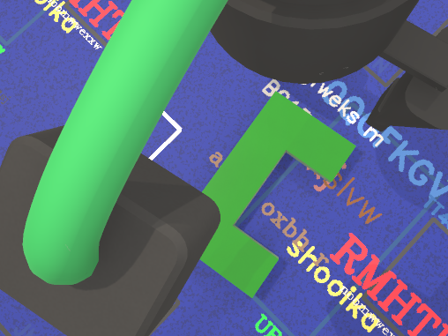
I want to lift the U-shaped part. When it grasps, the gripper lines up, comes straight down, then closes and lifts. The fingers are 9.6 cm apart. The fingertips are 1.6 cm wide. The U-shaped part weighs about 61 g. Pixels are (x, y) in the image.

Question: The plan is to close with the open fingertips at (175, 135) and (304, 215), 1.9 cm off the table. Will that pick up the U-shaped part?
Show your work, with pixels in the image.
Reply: Way in: clear.
Between the pads: nothing. They close 0.7 cm short of it.
Answer: No
